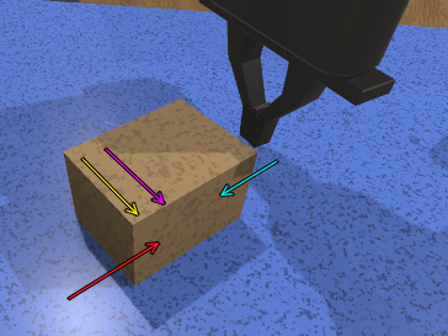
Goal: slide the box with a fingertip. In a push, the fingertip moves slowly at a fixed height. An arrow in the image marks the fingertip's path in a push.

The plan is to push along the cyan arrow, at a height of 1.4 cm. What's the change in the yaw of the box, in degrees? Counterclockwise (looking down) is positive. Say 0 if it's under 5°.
-10
